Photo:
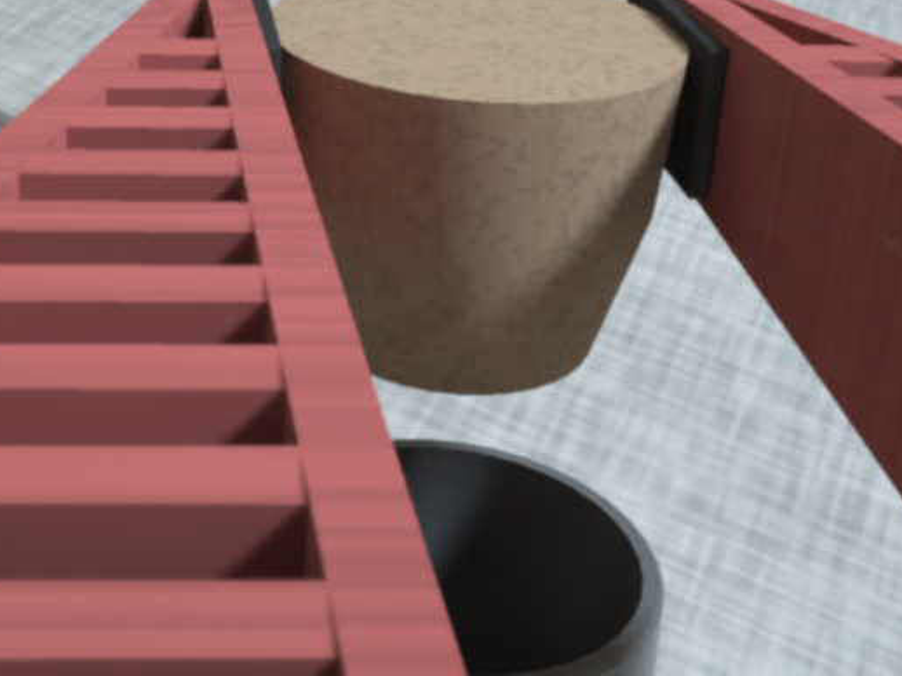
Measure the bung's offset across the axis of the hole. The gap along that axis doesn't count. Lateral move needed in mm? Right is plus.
1.6 mm
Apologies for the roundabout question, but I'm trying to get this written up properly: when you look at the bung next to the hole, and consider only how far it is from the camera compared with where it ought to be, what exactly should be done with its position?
Move it closer to the camera
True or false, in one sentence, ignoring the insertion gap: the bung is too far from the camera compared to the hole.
True, it is too far from the camera.
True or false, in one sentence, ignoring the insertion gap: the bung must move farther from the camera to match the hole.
False, it must not move farther from the camera.
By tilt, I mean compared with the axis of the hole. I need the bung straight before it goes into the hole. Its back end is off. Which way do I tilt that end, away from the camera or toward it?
Away from the camera.
